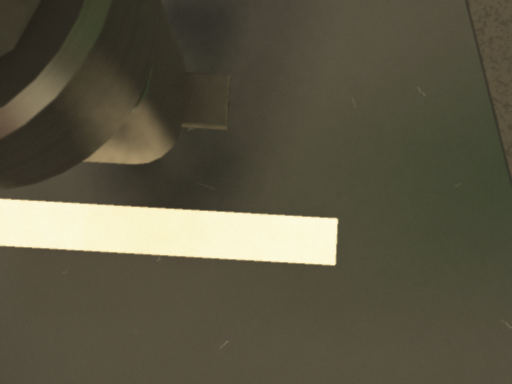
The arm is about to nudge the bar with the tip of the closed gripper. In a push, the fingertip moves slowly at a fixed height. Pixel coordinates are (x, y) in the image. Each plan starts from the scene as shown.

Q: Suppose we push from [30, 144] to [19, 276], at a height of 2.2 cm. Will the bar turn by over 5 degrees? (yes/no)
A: yes

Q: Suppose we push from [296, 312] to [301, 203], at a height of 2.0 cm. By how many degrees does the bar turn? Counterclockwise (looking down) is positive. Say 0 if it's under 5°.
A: 21

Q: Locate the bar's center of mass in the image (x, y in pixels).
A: [168, 232]

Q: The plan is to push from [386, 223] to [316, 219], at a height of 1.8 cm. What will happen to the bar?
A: It slides along with almost no turn.

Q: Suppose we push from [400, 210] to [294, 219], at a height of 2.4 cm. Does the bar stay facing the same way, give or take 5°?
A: Yes.
